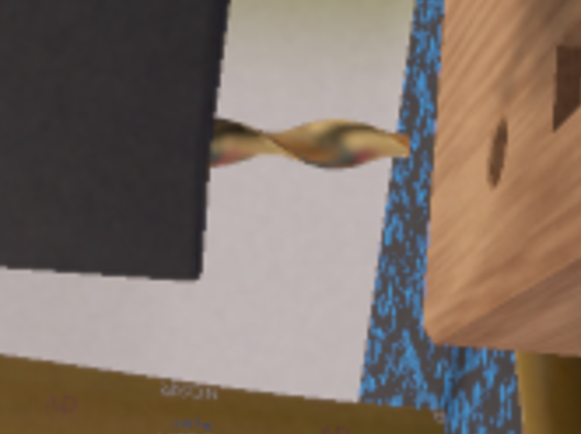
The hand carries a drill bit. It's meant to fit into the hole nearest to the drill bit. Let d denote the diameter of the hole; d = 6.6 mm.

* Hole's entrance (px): [496, 151]
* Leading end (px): [405, 145]
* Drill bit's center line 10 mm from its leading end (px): [301, 143]
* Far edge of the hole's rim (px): [488, 150]
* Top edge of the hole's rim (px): [501, 115]
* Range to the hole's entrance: 12.3 cm
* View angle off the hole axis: 77°
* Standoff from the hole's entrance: 8 mm
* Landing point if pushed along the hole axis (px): [489, 152]
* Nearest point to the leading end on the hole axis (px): [410, 144]
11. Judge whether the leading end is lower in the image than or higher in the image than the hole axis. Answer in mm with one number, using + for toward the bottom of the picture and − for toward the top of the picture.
0
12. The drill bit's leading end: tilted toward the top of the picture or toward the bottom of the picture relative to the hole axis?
Up
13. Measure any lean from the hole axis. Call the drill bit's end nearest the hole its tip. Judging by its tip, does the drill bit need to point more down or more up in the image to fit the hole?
down
